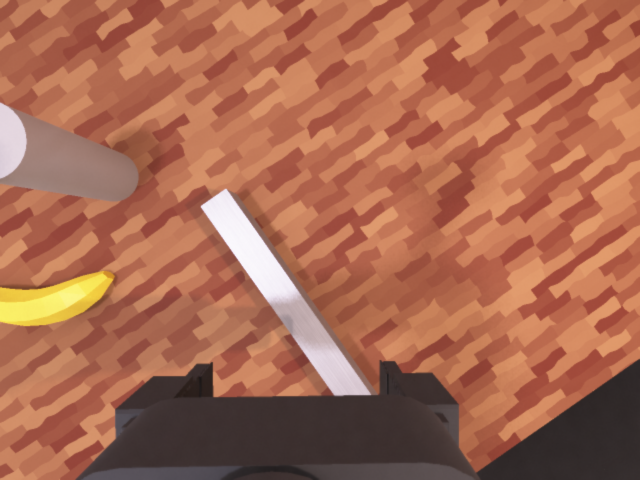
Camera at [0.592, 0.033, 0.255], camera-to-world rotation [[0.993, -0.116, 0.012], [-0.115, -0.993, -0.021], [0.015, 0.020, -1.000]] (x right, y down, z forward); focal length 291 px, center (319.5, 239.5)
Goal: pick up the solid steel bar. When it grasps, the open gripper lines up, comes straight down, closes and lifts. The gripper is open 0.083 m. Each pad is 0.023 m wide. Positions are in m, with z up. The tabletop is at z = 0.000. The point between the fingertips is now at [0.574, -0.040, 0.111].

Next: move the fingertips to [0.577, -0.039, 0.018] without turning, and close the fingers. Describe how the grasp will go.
It slips out of the fingers as they lift.

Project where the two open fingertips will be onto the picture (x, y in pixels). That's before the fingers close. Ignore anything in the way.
[256, 323] and [357, 322]

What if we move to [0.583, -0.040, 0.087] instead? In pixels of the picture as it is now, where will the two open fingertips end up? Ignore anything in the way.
[243, 361] and [386, 359]

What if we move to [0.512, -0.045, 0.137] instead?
[39, 447] and [245, 443]

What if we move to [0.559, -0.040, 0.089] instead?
[200, 368] and [345, 366]

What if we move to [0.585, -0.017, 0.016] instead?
[263, 295] and [364, 294]
